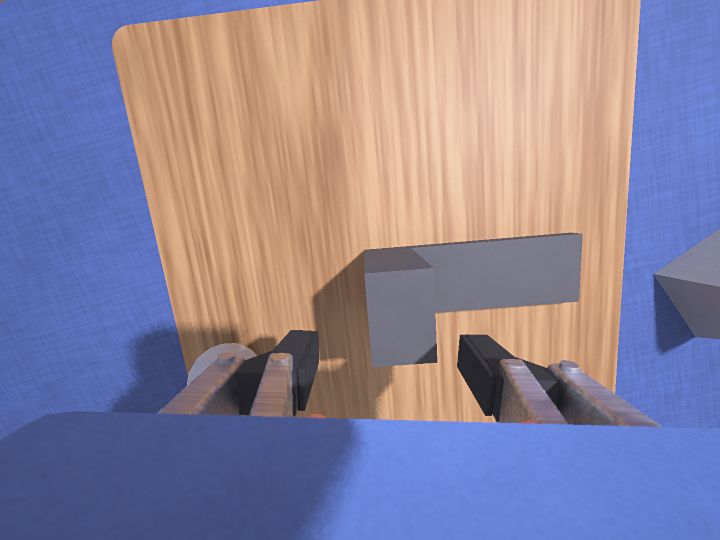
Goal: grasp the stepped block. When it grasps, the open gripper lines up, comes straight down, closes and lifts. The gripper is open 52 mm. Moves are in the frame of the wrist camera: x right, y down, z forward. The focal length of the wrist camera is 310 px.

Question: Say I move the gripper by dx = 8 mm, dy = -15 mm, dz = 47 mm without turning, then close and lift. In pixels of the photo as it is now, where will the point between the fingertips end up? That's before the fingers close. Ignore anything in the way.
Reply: [395, 297]

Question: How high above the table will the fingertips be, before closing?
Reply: 26 mm

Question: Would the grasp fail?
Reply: No

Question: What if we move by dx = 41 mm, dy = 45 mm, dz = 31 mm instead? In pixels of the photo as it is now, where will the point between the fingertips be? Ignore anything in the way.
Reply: [467, 426]

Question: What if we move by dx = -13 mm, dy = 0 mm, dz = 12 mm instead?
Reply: [353, 341]

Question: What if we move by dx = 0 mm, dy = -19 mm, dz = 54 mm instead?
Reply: [379, 289]

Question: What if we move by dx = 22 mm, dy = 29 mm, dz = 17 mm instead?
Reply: [434, 406]
